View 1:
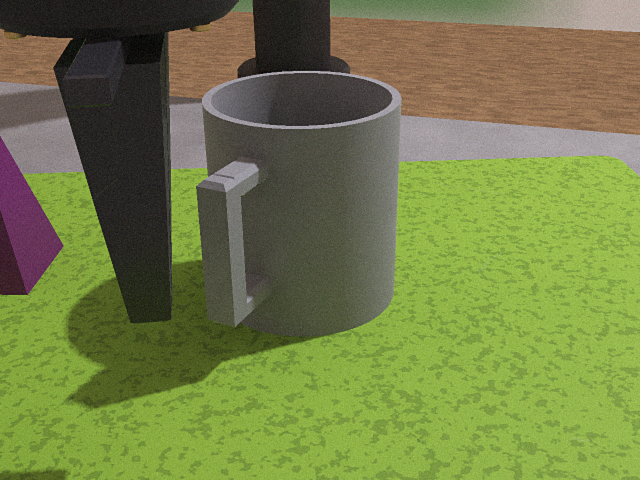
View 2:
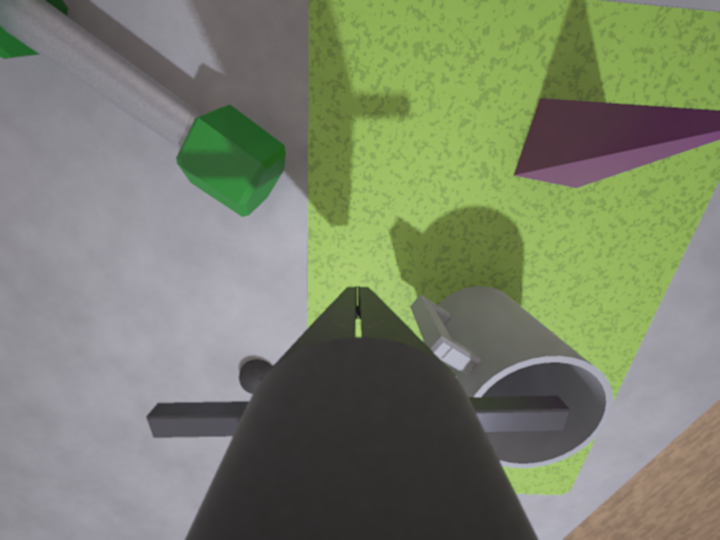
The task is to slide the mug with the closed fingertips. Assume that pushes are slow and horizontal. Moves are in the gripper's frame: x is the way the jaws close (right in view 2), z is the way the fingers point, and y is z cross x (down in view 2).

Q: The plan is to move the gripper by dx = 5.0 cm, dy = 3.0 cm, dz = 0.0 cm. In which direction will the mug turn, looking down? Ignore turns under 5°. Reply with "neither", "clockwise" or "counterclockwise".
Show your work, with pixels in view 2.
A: The push goes from (357, 294) to (437, 336).
In view 2, it goes mostly right.
The center of mass is at (487, 354). Projected to the push's height, it's at (497, 367).
The push's line passes through the center of mass.
Pushing right, through the center of mass, slides it with almost no turn.
Answer: neither

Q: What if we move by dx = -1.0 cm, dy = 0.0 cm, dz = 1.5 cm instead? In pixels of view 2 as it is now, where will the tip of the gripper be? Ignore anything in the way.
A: (341, 285)

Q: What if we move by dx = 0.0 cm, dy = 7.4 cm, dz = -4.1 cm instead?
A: (359, 451)

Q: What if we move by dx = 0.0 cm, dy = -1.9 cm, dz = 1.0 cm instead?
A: (357, 259)

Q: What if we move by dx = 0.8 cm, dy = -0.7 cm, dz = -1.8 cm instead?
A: (373, 297)

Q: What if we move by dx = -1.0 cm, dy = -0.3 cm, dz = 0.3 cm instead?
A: (340, 288)

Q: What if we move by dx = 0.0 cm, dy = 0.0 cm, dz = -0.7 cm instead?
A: (357, 300)

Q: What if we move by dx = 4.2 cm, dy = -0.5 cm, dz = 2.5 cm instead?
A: (420, 271)
